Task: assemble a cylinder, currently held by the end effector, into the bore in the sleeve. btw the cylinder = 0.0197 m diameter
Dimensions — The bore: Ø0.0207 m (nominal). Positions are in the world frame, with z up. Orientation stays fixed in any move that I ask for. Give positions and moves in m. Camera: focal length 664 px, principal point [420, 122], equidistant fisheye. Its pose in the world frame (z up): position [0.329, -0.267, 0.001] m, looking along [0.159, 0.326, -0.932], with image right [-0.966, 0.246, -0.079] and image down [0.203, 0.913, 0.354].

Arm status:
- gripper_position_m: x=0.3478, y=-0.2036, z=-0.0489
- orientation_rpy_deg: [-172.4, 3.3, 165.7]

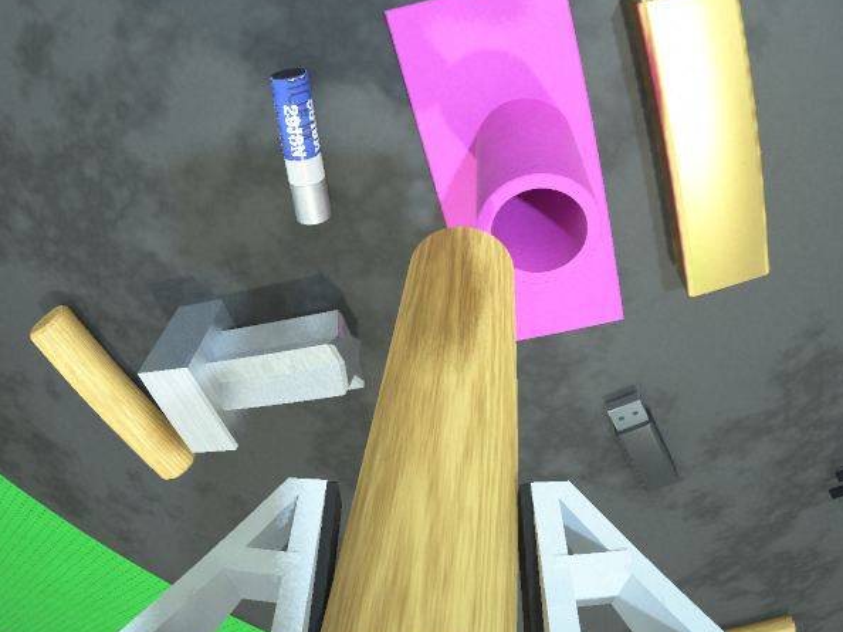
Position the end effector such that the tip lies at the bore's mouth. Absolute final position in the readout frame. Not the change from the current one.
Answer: x=0.3324, y=-0.1992, z=-0.0644
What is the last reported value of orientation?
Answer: [-172.4, 3.3, 165.7]
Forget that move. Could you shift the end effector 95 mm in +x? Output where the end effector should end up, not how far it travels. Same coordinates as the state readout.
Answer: x=0.4428, y=-0.2036, z=-0.0489
